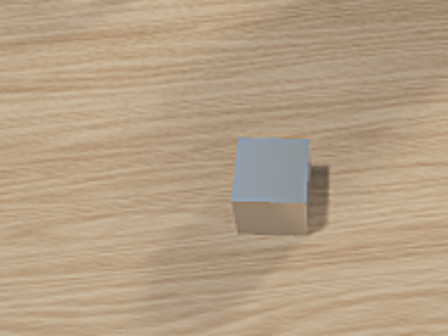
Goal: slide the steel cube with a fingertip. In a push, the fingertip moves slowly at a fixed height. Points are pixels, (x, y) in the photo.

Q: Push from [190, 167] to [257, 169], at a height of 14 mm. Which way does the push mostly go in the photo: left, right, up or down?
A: right

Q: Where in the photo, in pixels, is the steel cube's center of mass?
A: [273, 187]

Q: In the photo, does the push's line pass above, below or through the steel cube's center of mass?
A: Above it

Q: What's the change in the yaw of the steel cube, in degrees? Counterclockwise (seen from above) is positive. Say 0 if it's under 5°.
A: -20
